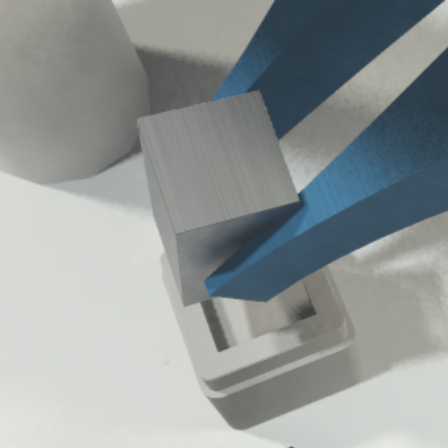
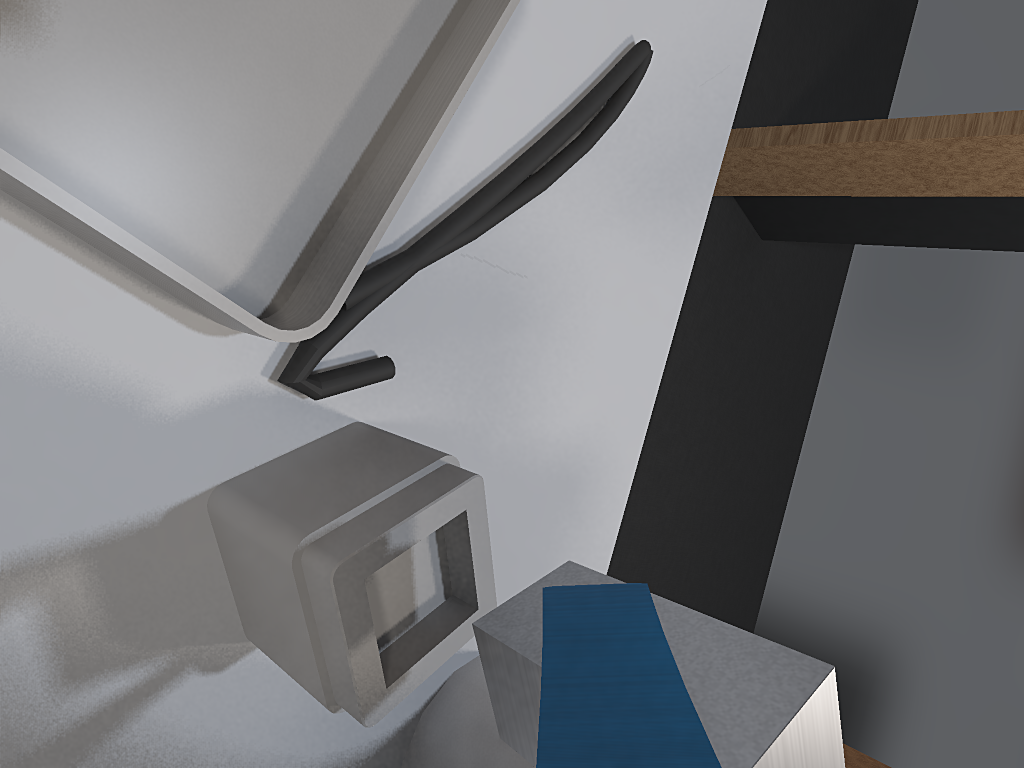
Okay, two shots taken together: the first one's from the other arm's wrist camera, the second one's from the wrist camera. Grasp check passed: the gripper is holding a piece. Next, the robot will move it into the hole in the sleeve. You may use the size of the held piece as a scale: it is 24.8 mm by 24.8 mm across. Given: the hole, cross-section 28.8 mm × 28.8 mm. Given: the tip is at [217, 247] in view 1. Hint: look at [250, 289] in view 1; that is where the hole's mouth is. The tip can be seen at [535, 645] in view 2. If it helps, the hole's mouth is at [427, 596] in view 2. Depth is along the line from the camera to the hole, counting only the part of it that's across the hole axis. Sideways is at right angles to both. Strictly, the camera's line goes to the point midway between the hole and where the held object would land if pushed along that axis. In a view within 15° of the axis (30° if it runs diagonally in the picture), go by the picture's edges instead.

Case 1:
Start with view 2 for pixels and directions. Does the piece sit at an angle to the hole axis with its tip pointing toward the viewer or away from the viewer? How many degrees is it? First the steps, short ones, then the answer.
If it were straight, the piece would be seen about 62° from end-on
It's seen about 47° from end-on
Its tail end leans 62 - 47 = 15° toward the viewer, so its tip points away from the viewer
=> Away, 15°
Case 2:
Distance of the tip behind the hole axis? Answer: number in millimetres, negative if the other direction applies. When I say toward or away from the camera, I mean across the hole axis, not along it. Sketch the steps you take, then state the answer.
View 2: tip at [535, 645], hole at [427, 596]
View 1: tip at [217, 247], hole at [250, 289]
Let g be the gap along the axis, d the offset away from view 2's camera, and s the offset downward in view 2
s ≈ -2.2 mm
In view 2 it looks 23.2 mm out along the axis: 0.79 g + 0.62 d + 0.01 s = 23.2
In view 1 it looks -3.3 mm across the axis (right is positive): -0.55 d + 0.84 s = -3.3
Solving: g = 27.3 mm, d = 2.6 mm
=> 2.6
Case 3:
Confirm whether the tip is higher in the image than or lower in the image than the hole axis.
Higher
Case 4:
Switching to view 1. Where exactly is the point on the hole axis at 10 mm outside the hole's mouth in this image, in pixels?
[244, 274]
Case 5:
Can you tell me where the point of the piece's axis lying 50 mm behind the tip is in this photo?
[218, 166]
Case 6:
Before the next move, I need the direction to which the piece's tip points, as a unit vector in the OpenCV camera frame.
[-0.21, 0.25, 0.94]
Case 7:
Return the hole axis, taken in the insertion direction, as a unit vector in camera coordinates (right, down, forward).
[0.01, 0.37, 0.93]
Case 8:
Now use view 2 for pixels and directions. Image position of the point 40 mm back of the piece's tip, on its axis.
[712, 750]
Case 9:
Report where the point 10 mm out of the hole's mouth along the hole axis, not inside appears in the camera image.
[460, 615]
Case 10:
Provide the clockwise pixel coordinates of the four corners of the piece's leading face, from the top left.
[471, 623], [568, 560], [589, 664], [499, 737]
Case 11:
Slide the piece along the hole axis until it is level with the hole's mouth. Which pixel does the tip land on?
[439, 590]
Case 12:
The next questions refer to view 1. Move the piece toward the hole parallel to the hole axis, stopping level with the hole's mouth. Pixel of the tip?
[238, 290]
